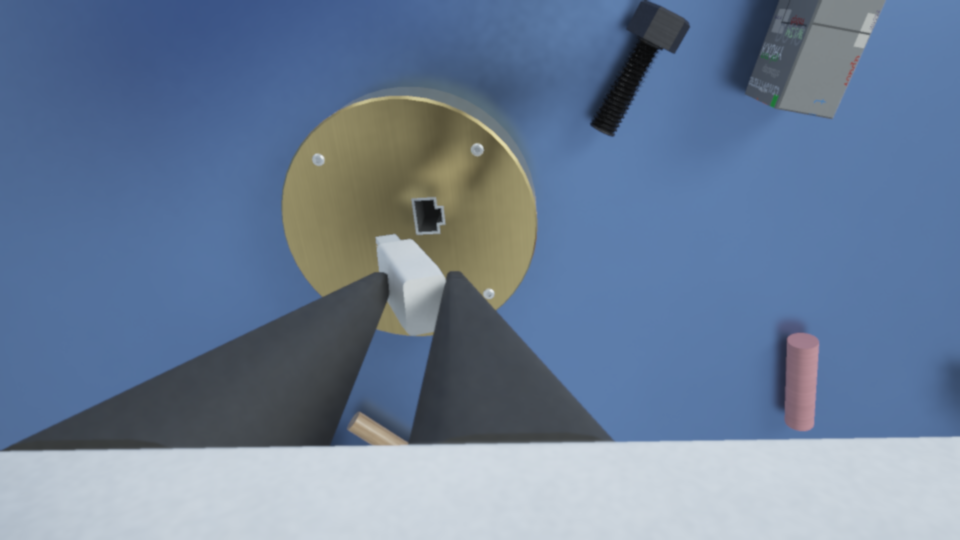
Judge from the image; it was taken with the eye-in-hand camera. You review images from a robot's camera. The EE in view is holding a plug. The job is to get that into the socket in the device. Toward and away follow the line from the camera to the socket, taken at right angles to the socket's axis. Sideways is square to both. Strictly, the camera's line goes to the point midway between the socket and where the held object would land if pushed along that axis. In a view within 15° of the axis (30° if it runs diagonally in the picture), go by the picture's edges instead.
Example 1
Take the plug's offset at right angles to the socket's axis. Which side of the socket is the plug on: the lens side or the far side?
the far side
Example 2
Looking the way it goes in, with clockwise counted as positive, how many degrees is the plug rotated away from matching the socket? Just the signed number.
+3
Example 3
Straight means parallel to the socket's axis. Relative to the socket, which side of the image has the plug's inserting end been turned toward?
Left
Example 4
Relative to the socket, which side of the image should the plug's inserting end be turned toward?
Right
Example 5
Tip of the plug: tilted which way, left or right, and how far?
19° to the left
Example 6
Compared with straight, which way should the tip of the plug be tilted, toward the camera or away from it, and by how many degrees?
Toward the camera, 17°
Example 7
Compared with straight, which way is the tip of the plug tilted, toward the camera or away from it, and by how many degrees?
Away from the camera, 17°
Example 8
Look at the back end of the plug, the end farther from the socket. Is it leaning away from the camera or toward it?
Toward it
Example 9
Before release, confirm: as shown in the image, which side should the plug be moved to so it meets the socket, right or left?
Right
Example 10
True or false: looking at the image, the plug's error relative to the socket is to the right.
False
